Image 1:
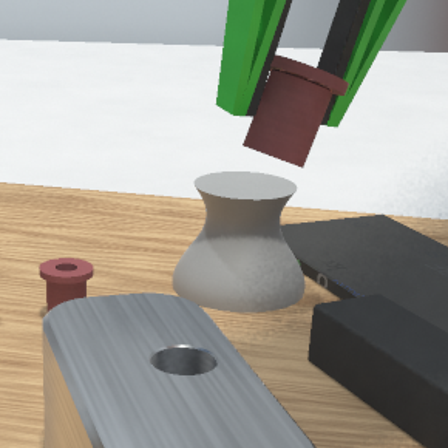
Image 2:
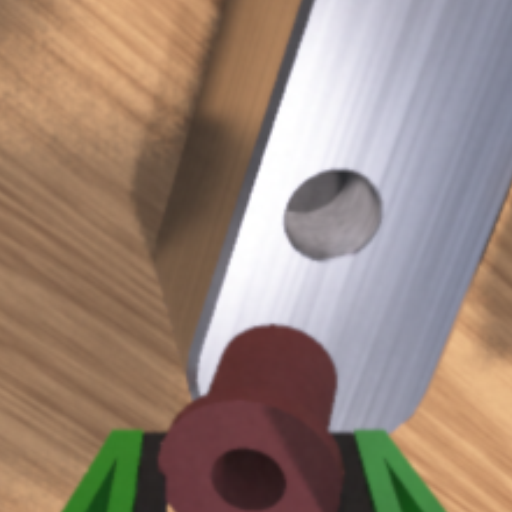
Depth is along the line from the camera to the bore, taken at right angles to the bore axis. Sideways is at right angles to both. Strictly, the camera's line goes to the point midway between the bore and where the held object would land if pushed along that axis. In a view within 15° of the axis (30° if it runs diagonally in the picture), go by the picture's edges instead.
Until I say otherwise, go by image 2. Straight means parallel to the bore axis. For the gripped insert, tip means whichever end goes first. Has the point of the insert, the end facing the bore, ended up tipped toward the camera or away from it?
Away from it

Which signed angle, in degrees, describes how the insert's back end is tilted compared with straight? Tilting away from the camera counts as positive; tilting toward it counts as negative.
-10°

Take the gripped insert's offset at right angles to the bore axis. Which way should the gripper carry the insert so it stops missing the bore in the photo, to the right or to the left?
It should carry it to the right.

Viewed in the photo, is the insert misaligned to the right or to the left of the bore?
Left

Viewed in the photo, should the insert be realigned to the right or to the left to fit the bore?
Right

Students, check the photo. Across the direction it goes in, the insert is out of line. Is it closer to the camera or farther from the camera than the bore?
Closer

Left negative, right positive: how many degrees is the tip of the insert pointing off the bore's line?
19°
